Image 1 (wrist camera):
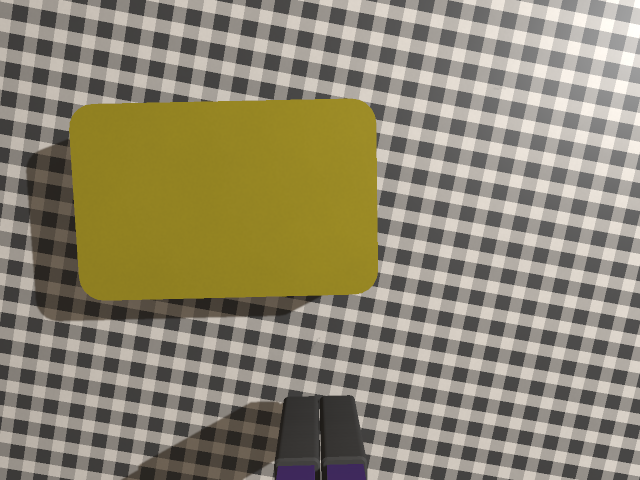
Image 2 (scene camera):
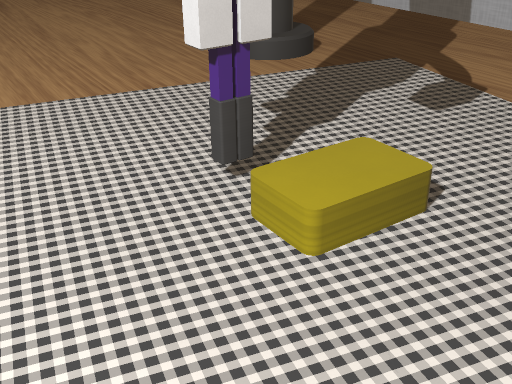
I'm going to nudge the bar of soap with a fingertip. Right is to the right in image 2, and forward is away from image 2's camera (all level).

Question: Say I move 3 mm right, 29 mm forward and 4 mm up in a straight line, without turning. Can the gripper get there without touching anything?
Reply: Yes.
